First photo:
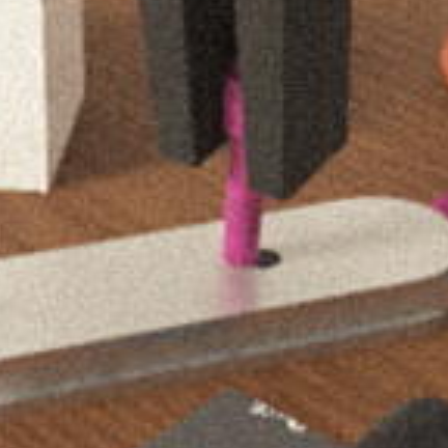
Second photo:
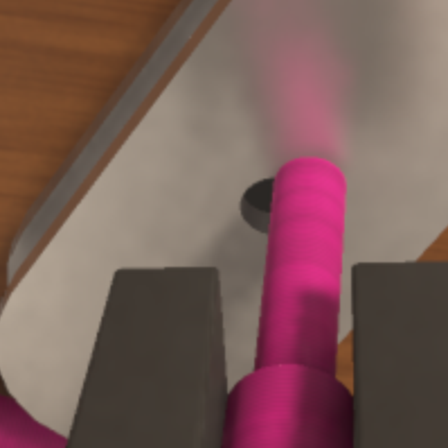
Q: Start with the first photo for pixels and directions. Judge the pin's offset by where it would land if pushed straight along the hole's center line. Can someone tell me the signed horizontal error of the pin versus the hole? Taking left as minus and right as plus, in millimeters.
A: -3.7 mm

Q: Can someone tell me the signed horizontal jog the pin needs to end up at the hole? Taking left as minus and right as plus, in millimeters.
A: +3.7 mm

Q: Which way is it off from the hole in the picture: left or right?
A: Left

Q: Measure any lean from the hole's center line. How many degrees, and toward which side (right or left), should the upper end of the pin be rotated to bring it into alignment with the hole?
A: 3.7° to the left

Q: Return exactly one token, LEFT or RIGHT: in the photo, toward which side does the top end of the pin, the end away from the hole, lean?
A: RIGHT

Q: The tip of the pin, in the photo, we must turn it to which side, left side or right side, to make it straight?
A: right
